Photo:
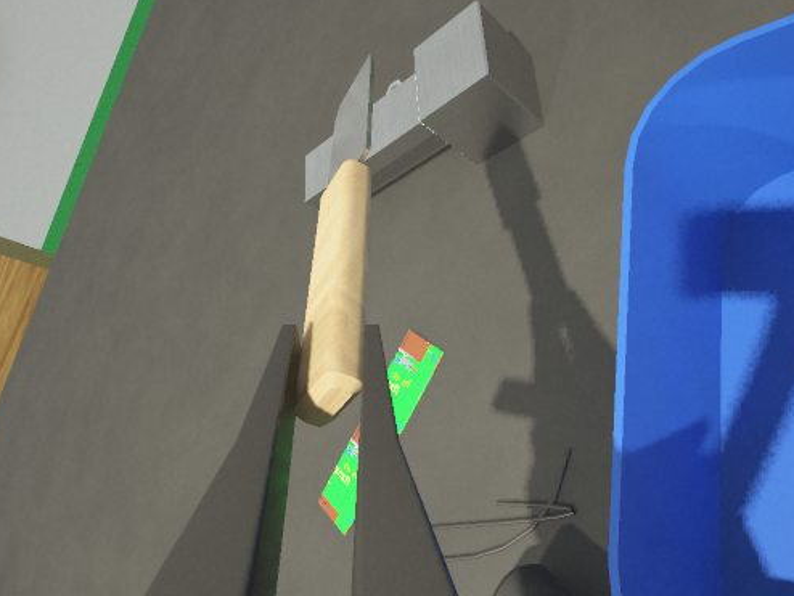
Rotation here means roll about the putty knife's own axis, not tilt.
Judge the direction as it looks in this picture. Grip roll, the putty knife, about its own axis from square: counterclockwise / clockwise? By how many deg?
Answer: Clockwise, 31.5 degrees
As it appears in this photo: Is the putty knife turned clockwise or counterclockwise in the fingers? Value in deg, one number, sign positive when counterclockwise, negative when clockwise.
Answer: -31.5
